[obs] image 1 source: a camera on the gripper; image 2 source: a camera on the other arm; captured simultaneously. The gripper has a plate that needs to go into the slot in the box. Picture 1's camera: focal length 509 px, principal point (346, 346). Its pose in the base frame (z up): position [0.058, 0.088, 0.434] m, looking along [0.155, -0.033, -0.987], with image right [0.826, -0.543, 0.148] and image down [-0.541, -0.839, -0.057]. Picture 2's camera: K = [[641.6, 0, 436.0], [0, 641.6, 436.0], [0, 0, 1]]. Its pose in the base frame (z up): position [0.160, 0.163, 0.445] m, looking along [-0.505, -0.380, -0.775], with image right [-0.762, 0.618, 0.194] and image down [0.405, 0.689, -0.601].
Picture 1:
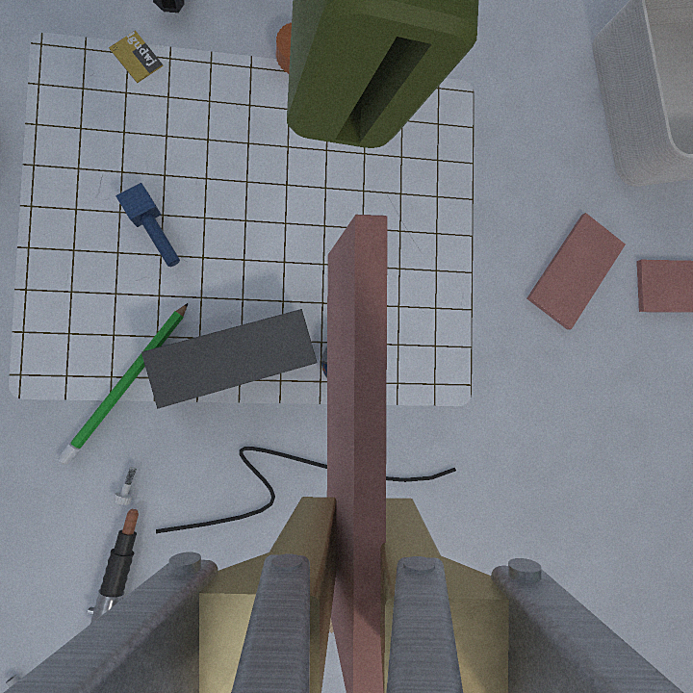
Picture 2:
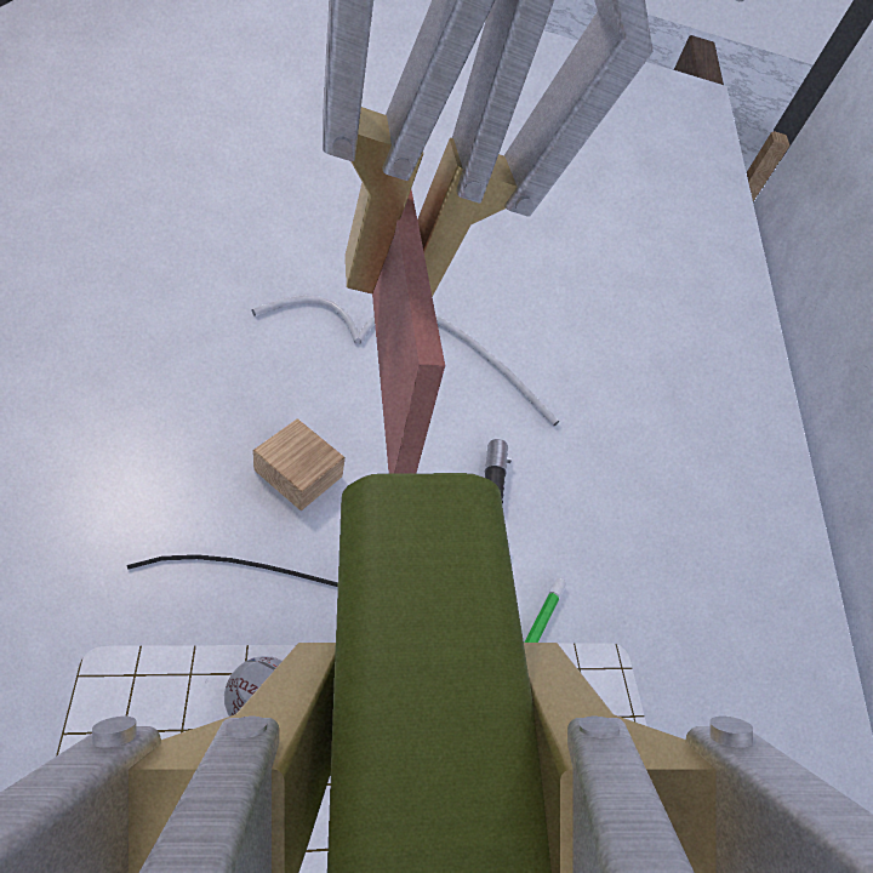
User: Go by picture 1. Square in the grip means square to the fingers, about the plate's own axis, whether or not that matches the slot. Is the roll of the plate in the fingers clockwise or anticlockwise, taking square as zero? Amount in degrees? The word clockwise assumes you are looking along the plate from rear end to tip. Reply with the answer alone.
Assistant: Clockwise, 10°
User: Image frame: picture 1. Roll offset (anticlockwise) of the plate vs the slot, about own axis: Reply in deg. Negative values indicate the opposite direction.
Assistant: 7
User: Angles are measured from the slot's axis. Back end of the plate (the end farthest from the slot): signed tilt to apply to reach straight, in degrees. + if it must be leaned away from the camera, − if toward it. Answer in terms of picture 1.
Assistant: -2°
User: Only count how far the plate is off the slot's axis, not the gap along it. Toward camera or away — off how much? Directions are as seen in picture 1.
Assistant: 1.0 mm toward the camera.
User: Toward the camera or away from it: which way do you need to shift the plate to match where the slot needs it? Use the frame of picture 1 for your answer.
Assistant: Away
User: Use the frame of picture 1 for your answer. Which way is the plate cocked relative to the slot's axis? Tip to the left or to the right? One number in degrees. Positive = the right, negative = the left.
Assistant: -3
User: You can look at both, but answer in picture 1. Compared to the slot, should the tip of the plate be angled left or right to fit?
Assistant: Right.
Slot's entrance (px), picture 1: (374, 100)
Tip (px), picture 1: (351, 238)
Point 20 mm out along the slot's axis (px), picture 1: (369, 192)
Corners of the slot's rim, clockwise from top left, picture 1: (396, 36), (431, 44), (359, 143), (335, 139)
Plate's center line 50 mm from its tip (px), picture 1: (350, 470)
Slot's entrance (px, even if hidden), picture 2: (403, 550)
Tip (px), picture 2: (415, 435)
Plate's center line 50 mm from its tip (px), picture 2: (397, 303)
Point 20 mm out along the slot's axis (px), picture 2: (401, 471)
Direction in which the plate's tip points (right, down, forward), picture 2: [0.12, 0.75, -0.65]
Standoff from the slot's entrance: 30.4 mm
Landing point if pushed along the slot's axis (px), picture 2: (421, 549)
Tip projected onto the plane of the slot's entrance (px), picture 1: (358, 97)
